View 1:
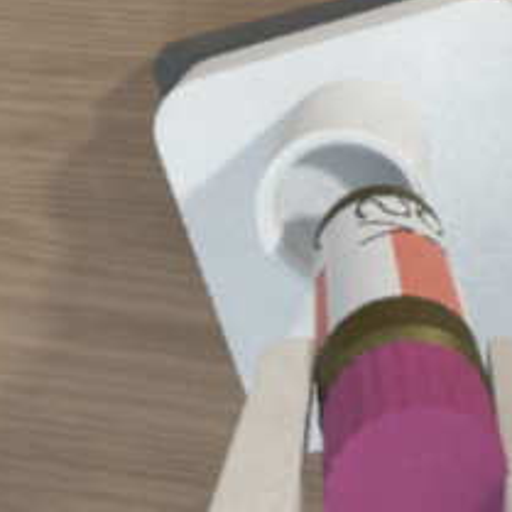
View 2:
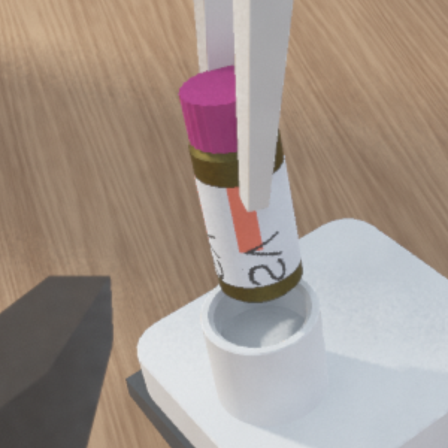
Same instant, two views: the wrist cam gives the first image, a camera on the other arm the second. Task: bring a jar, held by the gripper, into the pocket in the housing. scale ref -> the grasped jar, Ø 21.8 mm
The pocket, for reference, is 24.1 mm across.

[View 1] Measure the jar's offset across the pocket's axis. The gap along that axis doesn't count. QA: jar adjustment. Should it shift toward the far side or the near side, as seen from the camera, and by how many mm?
Near side, 2.2 mm
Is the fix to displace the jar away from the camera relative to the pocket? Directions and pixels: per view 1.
No
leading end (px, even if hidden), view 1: x=378, y=240
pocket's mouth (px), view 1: x=341, y=214
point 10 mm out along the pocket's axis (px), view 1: x=335, y=243
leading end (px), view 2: x=262, y=282
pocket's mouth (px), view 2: x=259, y=309
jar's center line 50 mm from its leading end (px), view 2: x=227, y=108
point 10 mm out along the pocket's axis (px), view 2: x=254, y=280
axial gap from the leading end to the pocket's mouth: 2.6 mm
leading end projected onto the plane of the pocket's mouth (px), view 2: x=263, y=289
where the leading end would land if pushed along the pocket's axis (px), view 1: x=379, y=233
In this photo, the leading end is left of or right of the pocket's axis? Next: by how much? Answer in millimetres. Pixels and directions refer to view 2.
right, 1.8 mm
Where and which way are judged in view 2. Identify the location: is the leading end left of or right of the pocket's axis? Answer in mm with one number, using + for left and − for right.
-1.8
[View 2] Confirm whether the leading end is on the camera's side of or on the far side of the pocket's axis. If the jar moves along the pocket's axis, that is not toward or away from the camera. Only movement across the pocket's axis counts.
far side
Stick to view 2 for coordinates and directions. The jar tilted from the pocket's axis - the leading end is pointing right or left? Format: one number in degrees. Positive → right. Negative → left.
1
